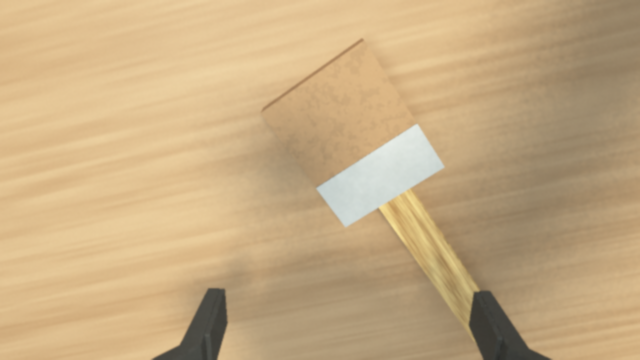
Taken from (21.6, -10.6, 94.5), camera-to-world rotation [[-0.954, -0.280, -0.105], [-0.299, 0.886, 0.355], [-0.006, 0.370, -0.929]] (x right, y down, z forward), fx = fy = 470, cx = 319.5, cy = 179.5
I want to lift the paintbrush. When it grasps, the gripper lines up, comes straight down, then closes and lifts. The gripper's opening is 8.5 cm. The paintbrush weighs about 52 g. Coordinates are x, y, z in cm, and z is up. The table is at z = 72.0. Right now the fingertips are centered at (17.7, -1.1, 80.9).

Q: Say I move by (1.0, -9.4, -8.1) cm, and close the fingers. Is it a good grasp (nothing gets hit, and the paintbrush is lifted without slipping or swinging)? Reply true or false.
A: false

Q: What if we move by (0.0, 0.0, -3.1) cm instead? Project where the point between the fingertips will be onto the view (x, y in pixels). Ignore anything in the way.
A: (344, 260)

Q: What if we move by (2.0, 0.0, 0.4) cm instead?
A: (291, 300)

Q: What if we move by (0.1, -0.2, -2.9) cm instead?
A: (344, 258)
